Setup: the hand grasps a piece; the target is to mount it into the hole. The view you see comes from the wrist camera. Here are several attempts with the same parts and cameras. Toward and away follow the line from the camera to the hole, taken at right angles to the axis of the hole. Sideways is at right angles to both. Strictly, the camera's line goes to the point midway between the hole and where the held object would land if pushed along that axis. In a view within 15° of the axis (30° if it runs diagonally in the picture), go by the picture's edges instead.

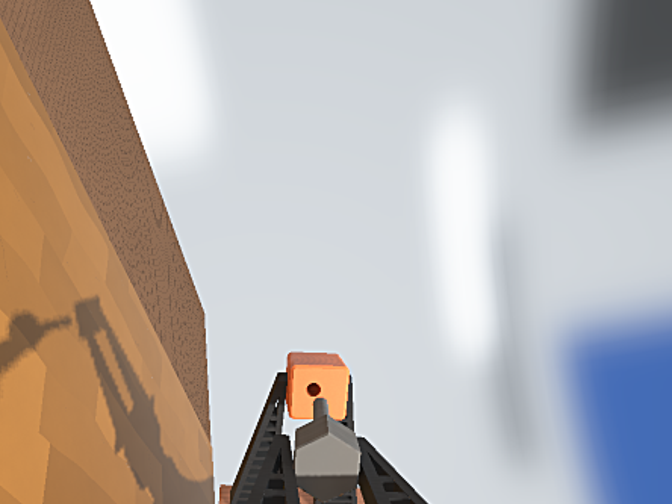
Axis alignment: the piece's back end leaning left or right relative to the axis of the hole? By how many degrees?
left, 4°

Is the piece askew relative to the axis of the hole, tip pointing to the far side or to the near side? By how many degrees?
far side, 5°
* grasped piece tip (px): [320, 404]
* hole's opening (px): [313, 389]

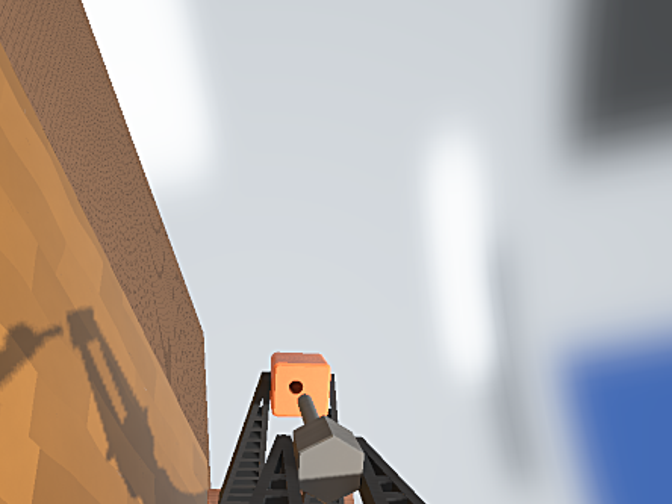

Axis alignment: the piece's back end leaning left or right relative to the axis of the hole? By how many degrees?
0°

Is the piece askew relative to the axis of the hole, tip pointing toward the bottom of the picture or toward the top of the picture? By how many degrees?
0°
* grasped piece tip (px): [304, 401]
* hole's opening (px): [295, 387]

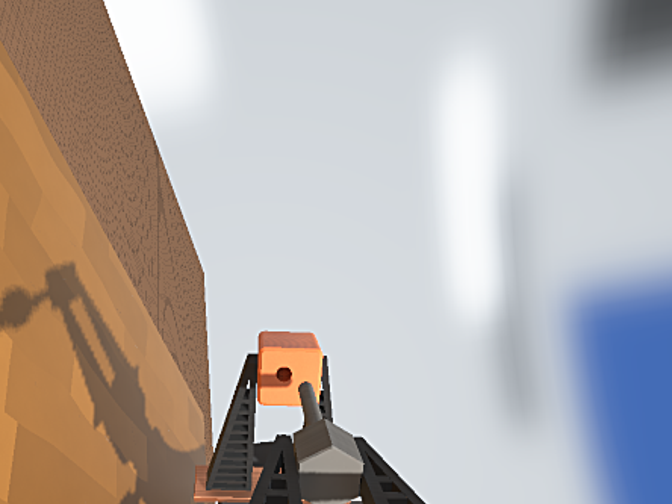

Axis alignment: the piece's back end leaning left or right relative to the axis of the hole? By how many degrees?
0°

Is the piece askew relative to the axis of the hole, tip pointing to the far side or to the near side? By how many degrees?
0°
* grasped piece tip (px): [305, 388]
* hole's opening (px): [284, 374]

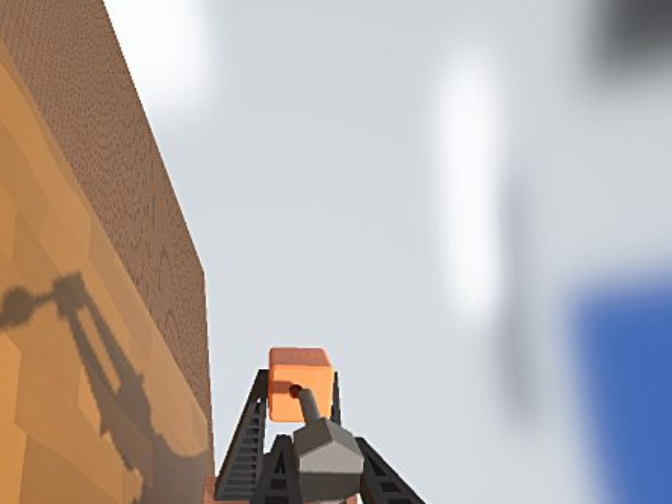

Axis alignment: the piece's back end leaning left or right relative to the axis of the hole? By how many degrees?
right, 1°

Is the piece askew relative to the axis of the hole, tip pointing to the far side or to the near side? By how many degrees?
far side, 3°
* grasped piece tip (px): [305, 395]
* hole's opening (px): [295, 391]

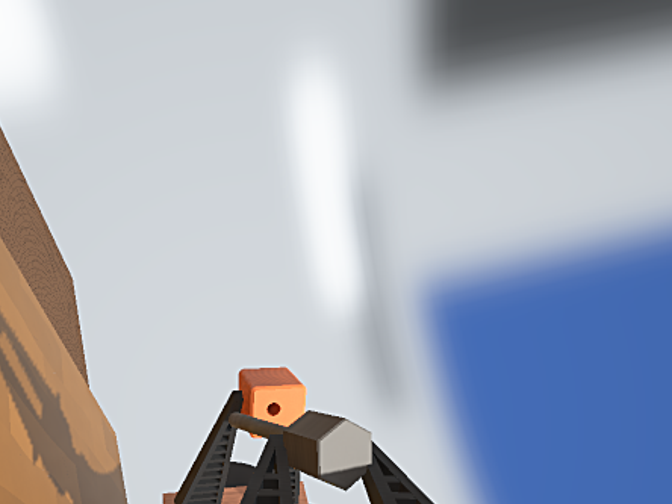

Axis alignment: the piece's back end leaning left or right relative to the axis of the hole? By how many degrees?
right, 13°

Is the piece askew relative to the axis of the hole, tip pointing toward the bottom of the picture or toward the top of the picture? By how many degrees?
down, 13°
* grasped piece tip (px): [235, 419]
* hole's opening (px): [273, 409]

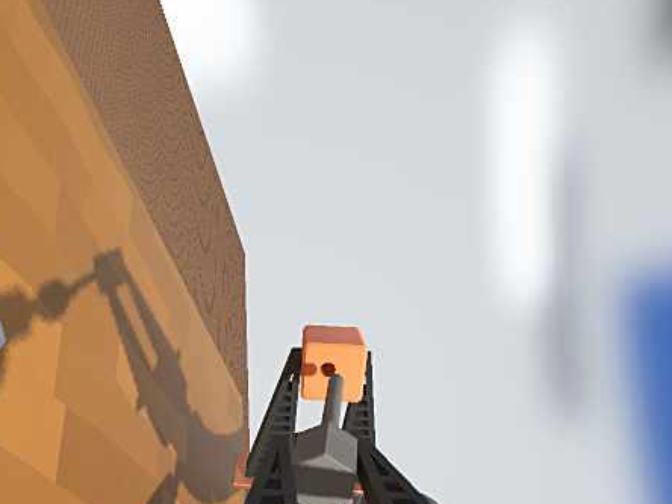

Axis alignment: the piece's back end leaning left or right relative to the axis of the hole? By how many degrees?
left, 7°

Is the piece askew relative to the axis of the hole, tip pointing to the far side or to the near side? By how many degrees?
near side, 1°
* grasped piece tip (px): [336, 380]
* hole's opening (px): [327, 369]

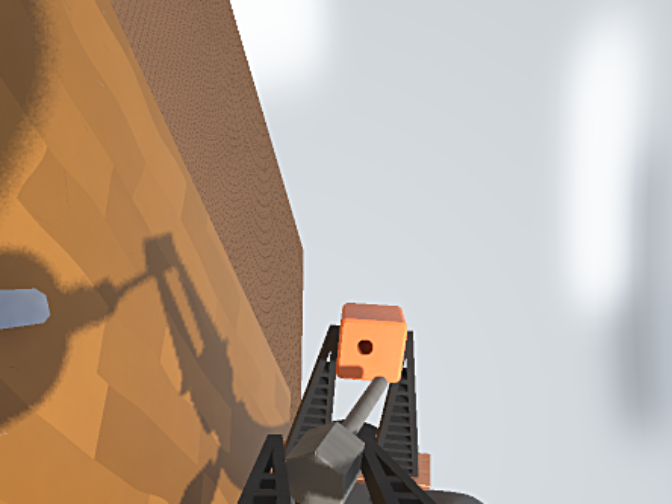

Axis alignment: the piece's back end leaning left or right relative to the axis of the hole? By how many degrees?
left, 16°

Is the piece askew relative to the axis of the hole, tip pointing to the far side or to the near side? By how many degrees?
near side, 1°
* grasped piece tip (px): [379, 383]
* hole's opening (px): [365, 347]
